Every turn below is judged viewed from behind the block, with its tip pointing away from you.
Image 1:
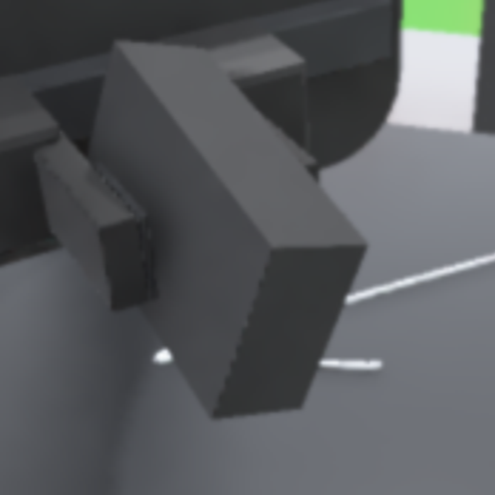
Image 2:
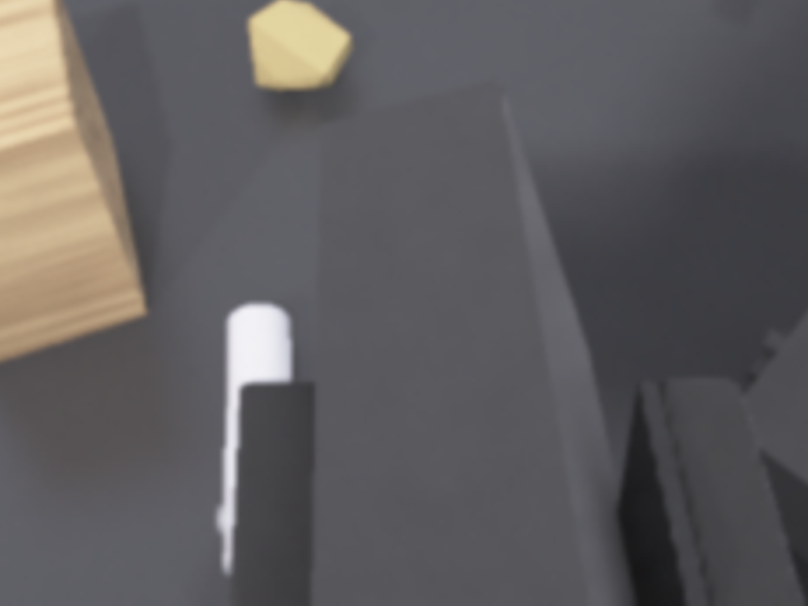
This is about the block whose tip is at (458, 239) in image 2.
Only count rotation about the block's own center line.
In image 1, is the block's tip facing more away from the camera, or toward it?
Toward
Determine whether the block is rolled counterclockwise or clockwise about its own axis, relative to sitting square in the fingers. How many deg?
18 deg counterclockwise
